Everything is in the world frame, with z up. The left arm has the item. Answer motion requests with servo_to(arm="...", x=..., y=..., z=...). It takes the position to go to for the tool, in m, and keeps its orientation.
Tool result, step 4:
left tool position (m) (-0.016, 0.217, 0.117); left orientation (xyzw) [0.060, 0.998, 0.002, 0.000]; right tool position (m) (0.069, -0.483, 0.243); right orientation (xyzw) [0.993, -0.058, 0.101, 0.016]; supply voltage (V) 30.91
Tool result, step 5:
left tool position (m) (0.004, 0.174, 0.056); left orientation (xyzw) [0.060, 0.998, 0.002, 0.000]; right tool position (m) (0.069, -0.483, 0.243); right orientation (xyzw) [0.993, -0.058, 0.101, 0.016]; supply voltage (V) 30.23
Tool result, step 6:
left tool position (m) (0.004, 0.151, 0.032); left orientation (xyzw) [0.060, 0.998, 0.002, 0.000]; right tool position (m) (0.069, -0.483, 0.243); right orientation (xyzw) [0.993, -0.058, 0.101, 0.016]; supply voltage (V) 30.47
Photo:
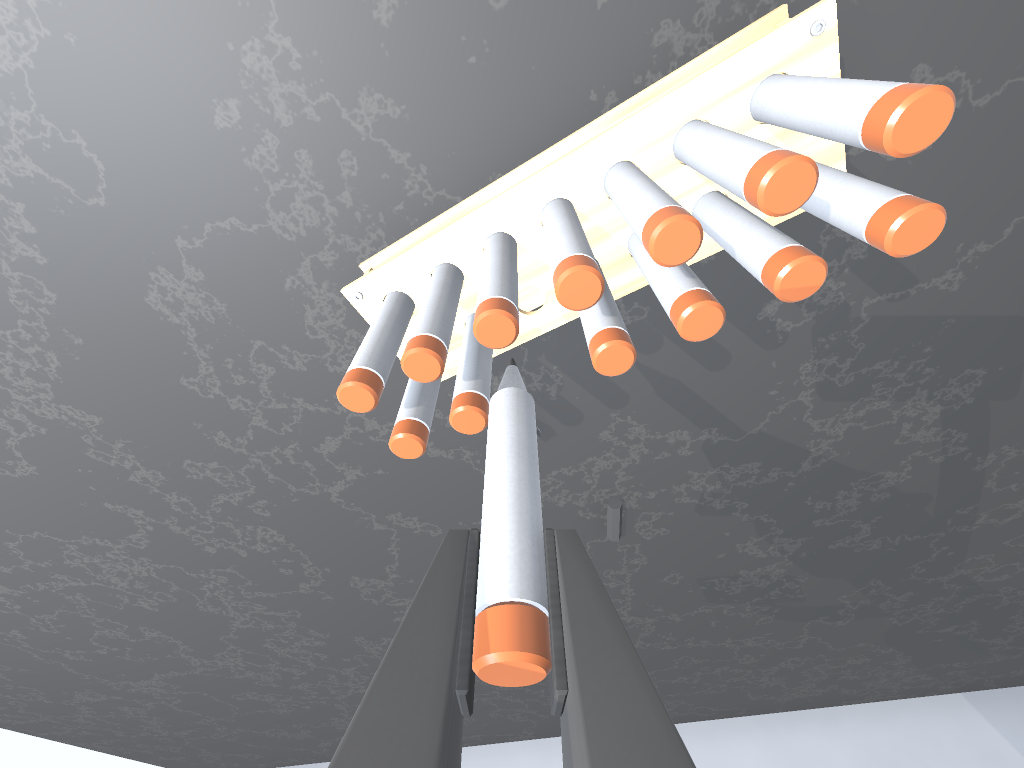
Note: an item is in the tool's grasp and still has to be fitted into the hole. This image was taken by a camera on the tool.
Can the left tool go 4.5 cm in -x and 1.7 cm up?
servo_to(arm="left", x=-0.041, y=0.151, z=0.049)
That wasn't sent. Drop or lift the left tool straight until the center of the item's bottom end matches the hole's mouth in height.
servo_to(arm="left", x=0.004, y=0.151, z=-0.018)
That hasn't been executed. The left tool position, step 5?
(0.004, 0.174, 0.056)
